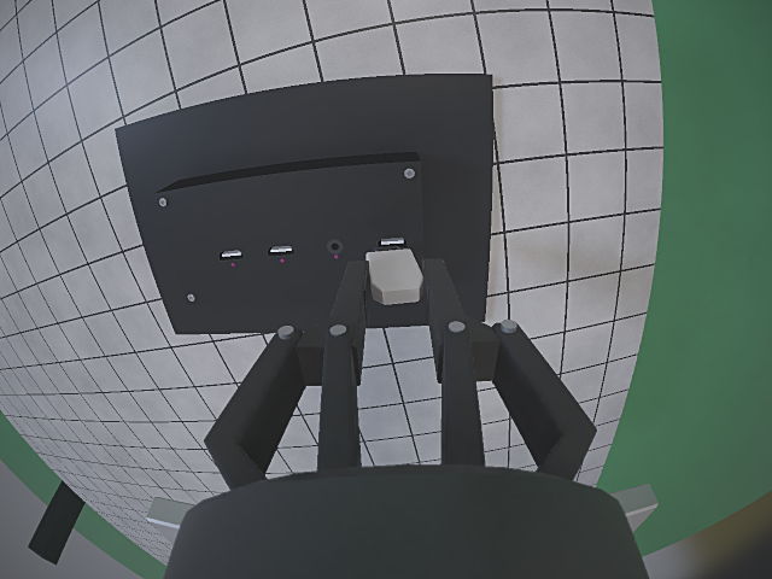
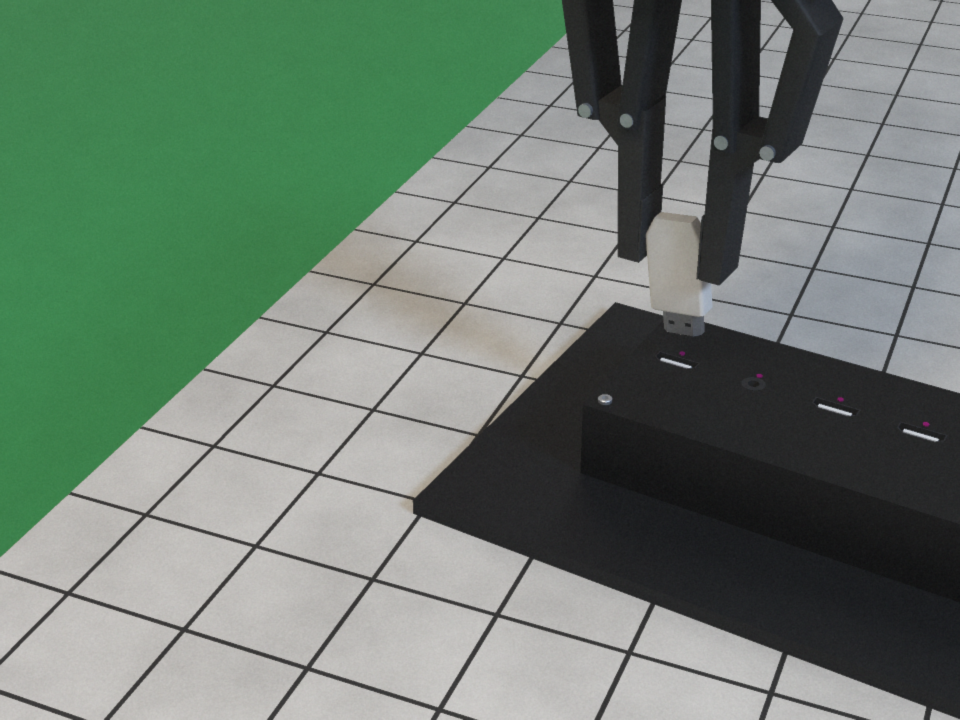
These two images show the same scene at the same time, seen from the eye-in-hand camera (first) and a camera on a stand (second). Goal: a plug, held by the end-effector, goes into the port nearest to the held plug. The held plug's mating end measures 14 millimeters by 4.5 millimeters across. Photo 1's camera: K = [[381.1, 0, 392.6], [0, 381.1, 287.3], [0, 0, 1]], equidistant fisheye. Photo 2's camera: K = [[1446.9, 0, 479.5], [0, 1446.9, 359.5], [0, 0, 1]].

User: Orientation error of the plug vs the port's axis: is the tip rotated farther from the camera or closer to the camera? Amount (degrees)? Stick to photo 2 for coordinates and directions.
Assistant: 3° closer
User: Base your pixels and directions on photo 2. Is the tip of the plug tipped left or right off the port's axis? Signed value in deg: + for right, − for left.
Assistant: +7
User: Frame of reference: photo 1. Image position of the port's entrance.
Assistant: [392, 243]
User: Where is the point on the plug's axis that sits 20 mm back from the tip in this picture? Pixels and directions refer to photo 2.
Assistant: [679, 279]
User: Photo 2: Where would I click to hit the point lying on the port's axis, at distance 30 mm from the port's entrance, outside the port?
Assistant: [681, 286]
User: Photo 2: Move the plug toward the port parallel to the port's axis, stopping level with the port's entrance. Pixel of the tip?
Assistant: [680, 366]
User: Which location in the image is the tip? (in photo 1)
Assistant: [386, 250]
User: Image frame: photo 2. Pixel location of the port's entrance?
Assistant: [676, 361]
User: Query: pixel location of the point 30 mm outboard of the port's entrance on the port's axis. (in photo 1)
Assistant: [392, 270]
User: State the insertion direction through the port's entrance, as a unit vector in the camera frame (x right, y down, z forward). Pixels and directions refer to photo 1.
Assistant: [-0.01, -0.49, 0.87]
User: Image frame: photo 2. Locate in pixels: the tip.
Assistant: [683, 331]
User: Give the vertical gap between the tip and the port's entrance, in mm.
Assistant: 14
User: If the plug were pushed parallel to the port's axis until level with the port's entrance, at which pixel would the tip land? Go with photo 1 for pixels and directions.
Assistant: [386, 239]
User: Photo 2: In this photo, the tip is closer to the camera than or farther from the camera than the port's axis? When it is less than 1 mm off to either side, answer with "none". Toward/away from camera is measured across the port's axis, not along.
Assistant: closer
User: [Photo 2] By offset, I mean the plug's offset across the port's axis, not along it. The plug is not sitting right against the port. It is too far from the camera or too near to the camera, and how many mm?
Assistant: Too near to the camera, by 3 mm.
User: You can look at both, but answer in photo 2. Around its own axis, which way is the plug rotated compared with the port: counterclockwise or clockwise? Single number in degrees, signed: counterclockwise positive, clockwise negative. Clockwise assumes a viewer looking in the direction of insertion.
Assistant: -2
